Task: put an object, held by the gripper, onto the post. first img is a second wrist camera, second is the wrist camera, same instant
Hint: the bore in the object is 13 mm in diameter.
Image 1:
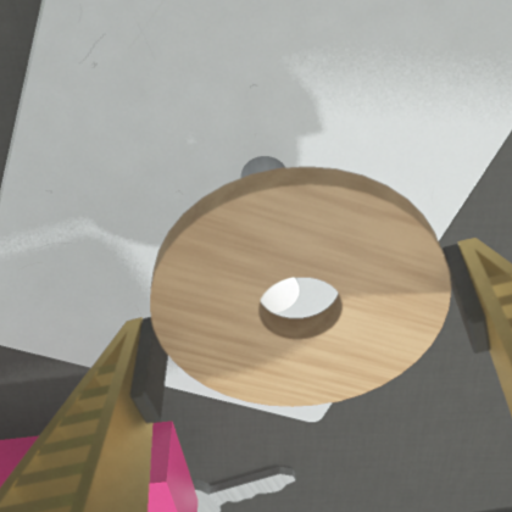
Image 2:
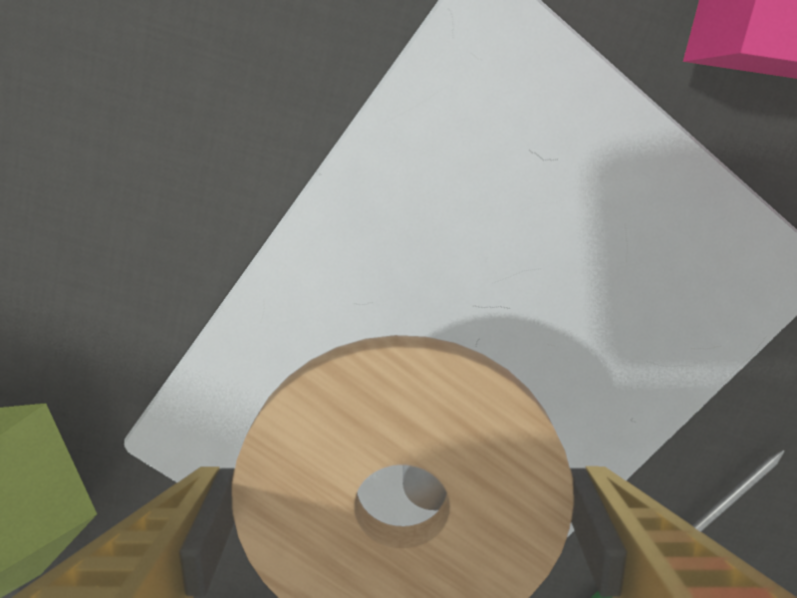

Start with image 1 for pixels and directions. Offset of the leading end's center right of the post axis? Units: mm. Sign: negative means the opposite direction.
5

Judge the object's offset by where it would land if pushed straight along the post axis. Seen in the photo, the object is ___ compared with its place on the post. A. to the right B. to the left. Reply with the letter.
A

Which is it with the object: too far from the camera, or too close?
Too close to the camera, 1 mm.

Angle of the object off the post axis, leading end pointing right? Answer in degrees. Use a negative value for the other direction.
-1

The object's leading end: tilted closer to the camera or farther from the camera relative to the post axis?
Closer
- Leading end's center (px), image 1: (298, 288)
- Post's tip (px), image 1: (269, 291)
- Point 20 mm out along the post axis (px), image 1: (273, 384)
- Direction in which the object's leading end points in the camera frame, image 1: [-0.03, -0.63, 0.78]
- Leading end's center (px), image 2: (402, 486)
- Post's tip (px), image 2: (435, 483)
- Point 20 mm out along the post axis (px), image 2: (444, 587)
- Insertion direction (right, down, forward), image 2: [0.01, -0.31, 0.95]
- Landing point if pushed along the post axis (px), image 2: (402, 483)
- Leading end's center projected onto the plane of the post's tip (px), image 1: (297, 284)
